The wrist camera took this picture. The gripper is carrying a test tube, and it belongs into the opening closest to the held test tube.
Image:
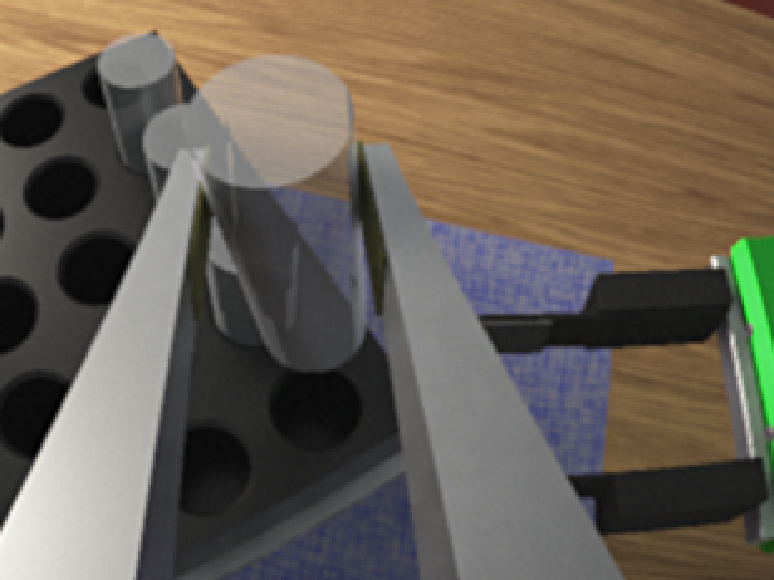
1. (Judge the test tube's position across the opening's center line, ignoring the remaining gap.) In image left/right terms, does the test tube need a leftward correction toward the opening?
No
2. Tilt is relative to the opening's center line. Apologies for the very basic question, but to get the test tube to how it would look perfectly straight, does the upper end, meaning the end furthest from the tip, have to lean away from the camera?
Yes
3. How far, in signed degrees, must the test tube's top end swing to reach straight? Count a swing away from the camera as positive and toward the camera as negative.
+3°
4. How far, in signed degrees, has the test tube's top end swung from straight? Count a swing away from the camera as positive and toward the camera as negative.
-3°
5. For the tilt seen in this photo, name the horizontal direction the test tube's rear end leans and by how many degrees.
Left, 7°
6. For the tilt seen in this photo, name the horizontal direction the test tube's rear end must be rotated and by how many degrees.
Right, 7°
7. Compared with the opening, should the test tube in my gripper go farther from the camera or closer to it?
It should go closer to the camera.
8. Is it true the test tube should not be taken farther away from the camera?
Yes
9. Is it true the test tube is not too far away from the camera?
No
